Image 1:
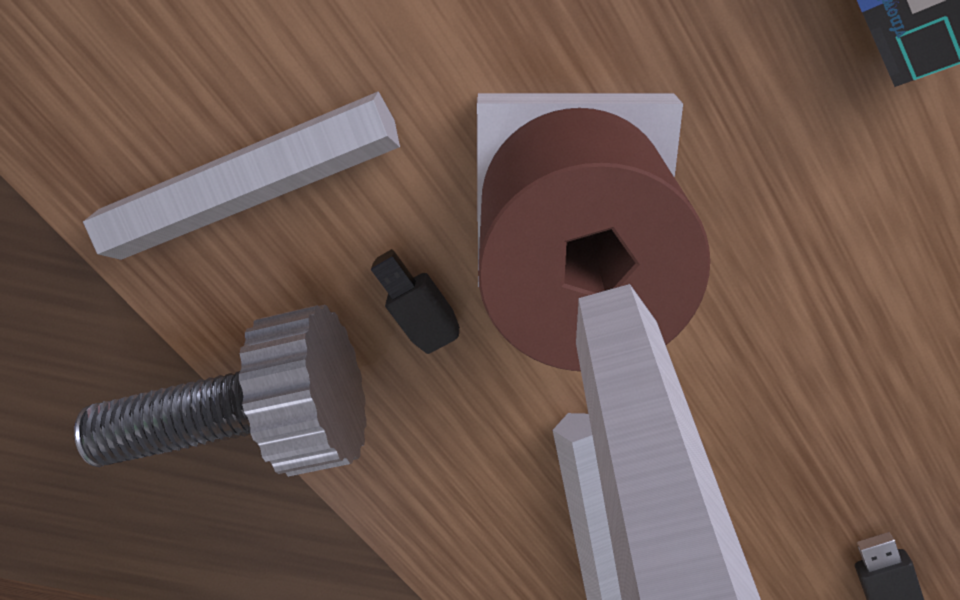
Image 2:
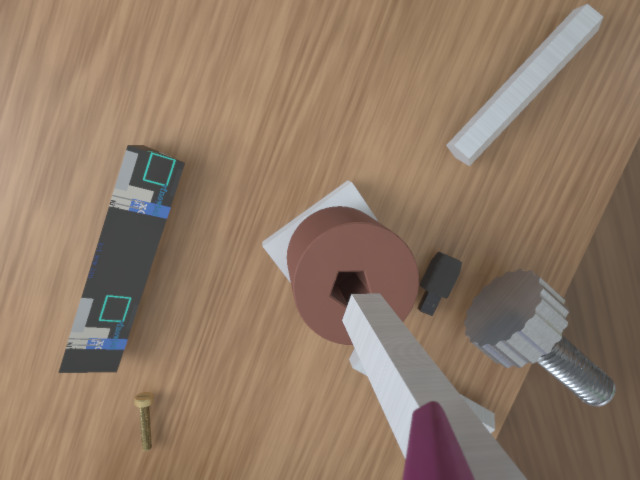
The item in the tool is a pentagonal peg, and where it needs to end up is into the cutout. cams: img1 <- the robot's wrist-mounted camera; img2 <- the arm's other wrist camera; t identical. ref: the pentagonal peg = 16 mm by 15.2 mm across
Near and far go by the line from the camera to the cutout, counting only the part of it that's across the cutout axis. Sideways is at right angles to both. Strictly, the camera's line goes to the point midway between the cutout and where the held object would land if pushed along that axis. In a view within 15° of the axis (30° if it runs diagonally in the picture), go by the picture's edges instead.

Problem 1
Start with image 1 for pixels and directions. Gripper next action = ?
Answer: It's lined up and straight, so slide it straight in.
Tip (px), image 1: (612, 321)
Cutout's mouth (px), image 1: (597, 264)
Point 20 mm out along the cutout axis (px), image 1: (608, 306)
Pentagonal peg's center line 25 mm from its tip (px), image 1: (632, 395)
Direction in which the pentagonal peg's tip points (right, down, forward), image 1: [0.02, -0.46, 0.89]
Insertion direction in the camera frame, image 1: [0.02, -0.46, 0.89]
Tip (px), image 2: (365, 312)
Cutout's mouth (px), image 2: (351, 288)
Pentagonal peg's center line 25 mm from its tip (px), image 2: (383, 343)
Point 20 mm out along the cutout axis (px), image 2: (361, 305)
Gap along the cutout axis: 26.3 mm
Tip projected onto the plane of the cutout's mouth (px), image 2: (350, 289)
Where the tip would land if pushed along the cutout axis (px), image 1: (596, 263)
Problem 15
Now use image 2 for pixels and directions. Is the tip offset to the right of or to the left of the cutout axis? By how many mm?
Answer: 0.2 mm left
